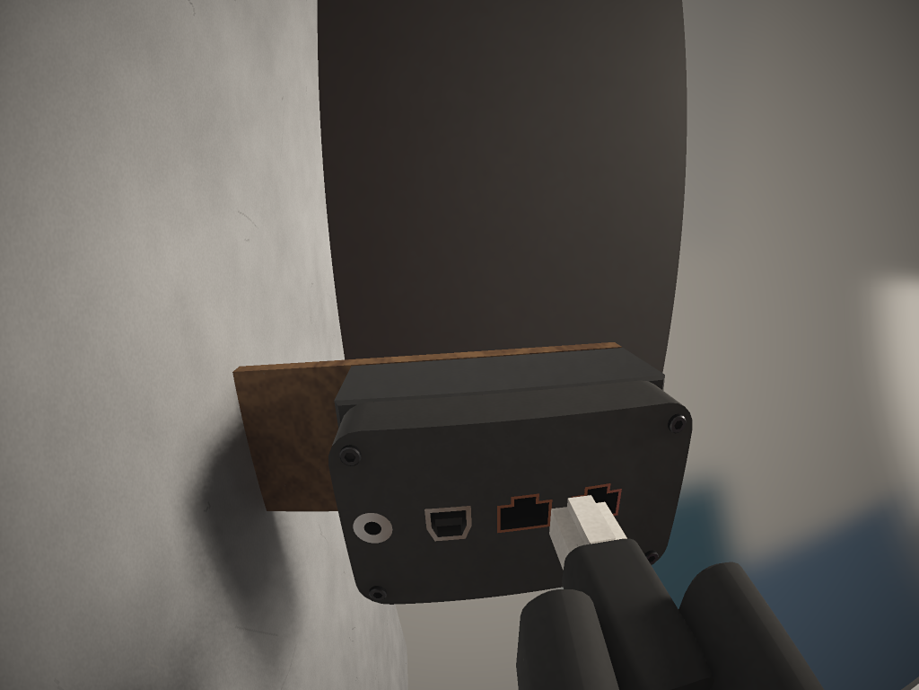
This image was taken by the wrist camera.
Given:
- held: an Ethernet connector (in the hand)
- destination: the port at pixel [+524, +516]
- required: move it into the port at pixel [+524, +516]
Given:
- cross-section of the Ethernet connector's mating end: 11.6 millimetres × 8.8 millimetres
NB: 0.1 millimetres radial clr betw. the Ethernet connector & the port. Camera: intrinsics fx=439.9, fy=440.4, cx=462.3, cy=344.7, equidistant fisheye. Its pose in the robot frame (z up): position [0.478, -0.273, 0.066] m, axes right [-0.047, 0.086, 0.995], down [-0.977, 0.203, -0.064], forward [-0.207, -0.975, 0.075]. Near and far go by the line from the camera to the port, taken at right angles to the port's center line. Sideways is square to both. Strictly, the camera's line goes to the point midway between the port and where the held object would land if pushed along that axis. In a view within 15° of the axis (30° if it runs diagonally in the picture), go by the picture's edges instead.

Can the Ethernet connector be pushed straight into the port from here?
No. Shift the Ethernet connector 10.6 mm left and 5.0 mm away from the camera. Then guide it straight in.
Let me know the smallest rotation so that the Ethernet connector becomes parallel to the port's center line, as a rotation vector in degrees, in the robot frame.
[1, 0, 1]
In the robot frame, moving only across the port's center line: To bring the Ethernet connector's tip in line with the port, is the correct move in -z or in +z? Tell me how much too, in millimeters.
-z, 8.1 mm
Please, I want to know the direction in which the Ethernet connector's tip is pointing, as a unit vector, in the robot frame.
[0.04, -1.00, 0.03]
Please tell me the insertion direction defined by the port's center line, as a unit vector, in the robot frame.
[0.06, -1.00, 0.00]
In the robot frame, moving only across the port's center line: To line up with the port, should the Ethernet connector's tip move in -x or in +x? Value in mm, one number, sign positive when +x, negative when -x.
-8.5
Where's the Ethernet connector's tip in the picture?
[576, 517]
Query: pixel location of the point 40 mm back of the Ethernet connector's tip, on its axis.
[650, 670]
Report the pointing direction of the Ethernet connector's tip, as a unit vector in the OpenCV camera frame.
[-0.06, -0.24, 0.97]
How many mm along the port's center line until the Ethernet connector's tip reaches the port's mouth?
13.6 mm
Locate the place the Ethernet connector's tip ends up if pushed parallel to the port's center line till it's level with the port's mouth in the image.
[559, 483]
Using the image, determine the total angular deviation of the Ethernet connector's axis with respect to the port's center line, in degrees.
1.8°
